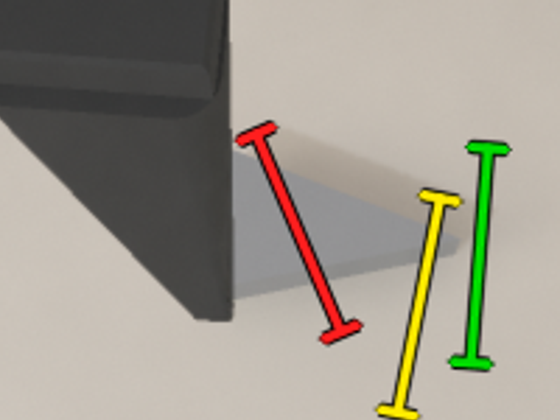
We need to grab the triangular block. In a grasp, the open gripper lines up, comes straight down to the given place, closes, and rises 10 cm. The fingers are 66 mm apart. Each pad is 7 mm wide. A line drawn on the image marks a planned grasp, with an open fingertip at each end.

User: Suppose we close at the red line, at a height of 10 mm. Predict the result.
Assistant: It slips out of the fingers as they lift.
